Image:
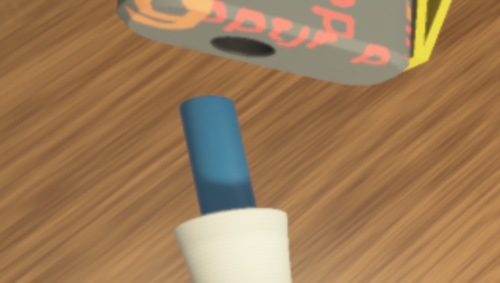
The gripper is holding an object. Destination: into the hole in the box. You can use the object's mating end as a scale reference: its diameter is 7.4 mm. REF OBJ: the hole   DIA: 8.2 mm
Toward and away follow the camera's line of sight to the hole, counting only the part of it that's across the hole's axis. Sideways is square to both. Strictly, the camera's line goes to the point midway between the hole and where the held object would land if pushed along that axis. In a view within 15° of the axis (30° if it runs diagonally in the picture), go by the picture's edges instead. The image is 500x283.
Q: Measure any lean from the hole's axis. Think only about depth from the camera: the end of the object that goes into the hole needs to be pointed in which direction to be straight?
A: Toward the camera
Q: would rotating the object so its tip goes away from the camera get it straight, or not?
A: no
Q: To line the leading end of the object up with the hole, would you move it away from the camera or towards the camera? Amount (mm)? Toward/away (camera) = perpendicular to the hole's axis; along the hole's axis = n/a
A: 0.8 mm away
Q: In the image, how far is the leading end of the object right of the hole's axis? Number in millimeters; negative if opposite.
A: -4.4
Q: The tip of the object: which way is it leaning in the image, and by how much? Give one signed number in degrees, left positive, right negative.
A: 13°
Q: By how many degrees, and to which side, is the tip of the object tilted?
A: 13° to the left
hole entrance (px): x=243, y=47
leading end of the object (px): x=207, y=104
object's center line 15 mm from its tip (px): x=227, y=203
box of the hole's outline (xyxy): [213, 37, 273, 56]
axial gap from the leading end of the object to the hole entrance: 9.7 mm
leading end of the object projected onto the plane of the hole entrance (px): x=210, y=40
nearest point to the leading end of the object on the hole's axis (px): x=240, y=110
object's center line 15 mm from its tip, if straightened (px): x=201, y=206
